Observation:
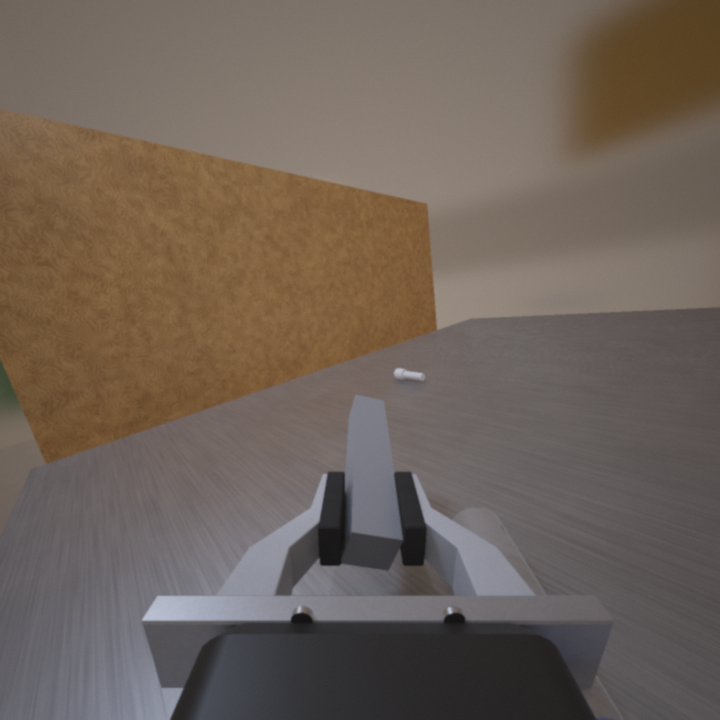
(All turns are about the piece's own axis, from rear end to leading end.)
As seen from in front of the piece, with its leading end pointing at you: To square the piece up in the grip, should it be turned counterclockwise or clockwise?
clockwise

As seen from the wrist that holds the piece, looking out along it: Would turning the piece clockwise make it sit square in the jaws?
no

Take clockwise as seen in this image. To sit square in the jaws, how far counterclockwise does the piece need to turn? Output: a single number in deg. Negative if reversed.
14
